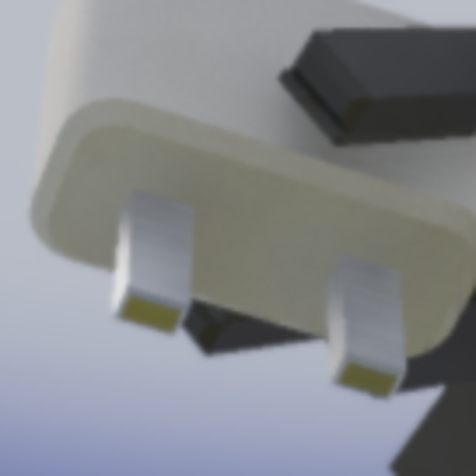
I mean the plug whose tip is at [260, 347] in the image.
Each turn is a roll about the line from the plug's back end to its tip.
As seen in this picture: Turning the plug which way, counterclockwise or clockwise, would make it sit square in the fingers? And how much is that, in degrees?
clockwise, 7 degrees

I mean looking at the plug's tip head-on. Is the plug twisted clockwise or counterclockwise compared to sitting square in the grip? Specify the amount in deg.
counterclockwise, 7 degrees
